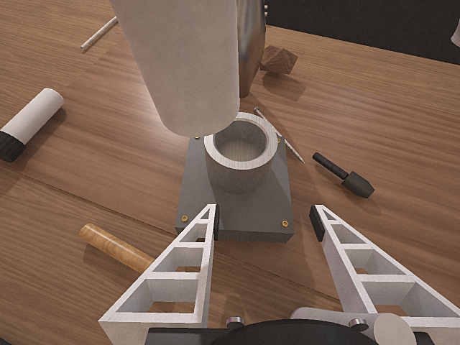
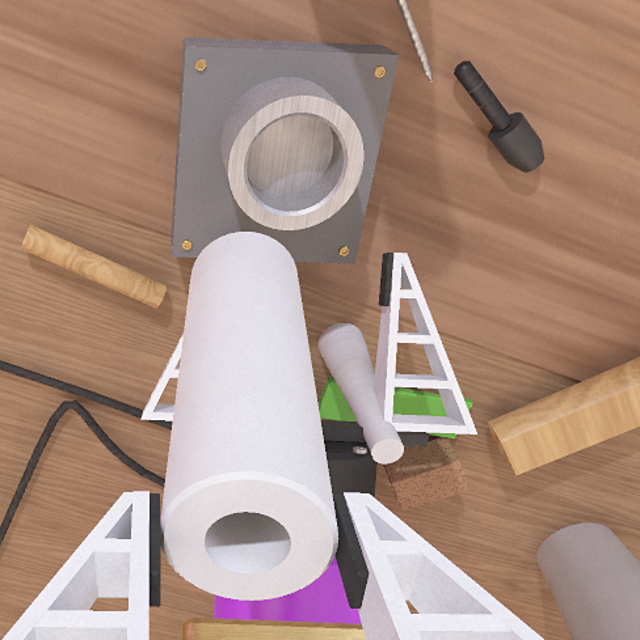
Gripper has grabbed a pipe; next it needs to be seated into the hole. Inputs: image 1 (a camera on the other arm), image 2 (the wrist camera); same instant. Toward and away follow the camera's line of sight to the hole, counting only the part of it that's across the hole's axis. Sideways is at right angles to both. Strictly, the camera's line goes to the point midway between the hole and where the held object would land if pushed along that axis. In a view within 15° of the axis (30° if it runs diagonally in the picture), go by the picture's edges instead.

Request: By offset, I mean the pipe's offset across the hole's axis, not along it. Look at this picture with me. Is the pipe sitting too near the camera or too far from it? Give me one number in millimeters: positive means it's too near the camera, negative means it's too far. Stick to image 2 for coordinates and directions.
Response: -11.0 mm
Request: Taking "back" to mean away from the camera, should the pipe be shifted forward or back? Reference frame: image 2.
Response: forward
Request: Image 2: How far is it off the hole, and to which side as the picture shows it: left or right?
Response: 26.7 mm to the left
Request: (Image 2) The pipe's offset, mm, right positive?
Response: -26.7 mm
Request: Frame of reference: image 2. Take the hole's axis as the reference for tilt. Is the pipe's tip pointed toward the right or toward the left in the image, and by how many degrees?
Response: Toward the right, 5°
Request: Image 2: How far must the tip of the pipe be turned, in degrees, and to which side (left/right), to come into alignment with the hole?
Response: 5 degrees, left
